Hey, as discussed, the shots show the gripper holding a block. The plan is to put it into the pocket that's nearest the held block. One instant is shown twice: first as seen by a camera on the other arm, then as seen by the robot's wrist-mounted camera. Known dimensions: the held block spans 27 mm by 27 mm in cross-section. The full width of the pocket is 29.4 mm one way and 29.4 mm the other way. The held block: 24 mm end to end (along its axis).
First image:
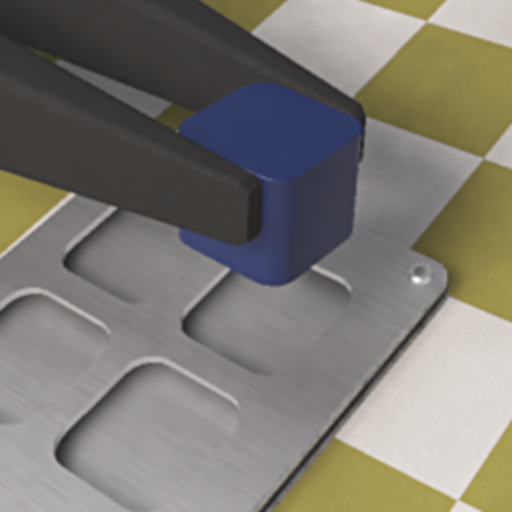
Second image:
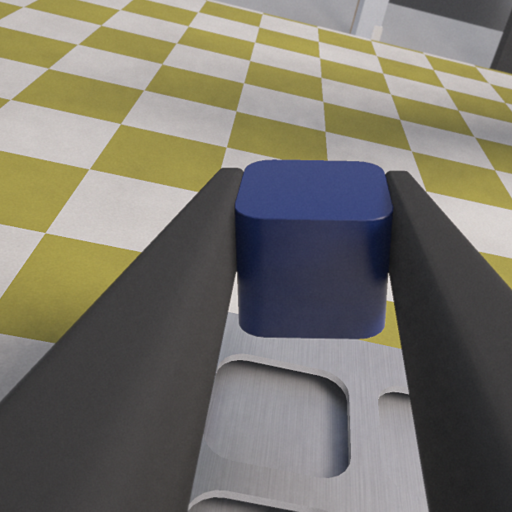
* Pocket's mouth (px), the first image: (265, 306)
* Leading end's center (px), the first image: (266, 231)
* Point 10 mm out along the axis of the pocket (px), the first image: (258, 274)
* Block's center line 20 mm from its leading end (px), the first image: (270, 144)
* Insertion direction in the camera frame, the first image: [0.09, 0.76, 0.64]
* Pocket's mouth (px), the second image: (281, 410)
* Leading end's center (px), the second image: (312, 297)
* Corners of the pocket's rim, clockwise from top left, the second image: (221, 348), (348, 375), (352, 483), (197, 453)
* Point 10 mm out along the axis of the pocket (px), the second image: (292, 374)
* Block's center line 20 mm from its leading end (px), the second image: (313, 204)
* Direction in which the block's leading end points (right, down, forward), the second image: [-0.02, 0.92, 0.40]
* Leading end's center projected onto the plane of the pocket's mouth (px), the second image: (283, 392)
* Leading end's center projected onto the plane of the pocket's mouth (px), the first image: (284, 317)
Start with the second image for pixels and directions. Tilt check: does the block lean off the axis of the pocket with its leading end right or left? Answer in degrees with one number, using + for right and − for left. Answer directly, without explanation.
13
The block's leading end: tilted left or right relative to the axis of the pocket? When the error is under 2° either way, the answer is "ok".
Right
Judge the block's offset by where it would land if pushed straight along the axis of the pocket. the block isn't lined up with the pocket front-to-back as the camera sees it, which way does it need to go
forward, toward the camera
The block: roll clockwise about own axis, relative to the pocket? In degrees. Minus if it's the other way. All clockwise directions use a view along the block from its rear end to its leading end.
-1
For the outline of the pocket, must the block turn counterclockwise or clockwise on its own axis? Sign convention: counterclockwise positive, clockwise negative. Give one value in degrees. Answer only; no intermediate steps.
-1
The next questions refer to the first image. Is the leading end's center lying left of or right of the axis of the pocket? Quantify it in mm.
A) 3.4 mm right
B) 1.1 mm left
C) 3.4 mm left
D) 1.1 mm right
A
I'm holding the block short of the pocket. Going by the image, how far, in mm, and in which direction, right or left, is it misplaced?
3.4 mm, right
